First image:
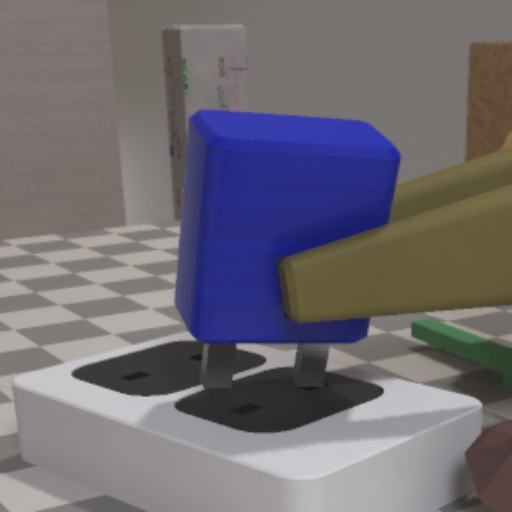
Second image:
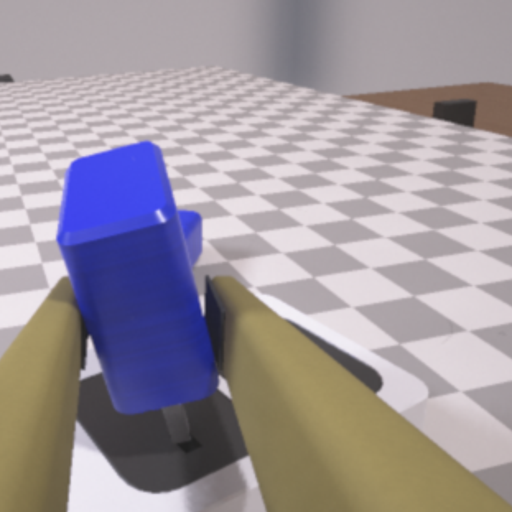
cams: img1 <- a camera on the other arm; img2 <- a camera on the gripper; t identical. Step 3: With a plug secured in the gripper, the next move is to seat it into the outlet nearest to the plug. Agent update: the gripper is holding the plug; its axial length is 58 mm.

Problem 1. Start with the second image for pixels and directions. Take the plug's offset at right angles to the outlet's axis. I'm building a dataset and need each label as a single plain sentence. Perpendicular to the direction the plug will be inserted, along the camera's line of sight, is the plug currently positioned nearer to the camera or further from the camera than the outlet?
It is positioned further from the camera.
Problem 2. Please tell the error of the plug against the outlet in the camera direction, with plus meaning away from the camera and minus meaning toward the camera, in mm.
+3 mm
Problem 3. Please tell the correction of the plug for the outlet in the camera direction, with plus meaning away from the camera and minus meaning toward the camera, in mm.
-3 mm
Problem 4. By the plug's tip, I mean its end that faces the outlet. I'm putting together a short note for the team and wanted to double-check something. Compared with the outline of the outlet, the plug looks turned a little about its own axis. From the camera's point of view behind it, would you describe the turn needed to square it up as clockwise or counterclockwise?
Counterclockwise
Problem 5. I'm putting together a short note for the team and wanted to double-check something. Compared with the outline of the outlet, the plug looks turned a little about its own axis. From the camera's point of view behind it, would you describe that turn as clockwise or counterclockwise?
Clockwise
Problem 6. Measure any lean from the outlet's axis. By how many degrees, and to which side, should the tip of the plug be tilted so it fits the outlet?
12° to the left
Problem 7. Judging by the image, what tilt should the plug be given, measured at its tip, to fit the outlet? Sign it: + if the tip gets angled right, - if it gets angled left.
-12°
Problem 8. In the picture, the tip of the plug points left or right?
right
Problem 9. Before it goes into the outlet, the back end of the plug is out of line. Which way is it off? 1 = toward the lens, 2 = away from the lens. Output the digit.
1
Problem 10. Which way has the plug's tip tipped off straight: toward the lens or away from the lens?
Away from the lens, by 7°.
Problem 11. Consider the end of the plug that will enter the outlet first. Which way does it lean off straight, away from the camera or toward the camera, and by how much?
Away from the camera, 7°
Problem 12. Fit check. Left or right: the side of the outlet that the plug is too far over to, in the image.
Right
